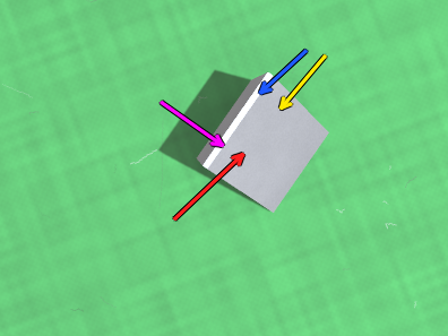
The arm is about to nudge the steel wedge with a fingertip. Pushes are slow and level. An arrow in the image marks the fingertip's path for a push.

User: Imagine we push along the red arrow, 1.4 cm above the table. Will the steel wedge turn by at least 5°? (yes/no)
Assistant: no
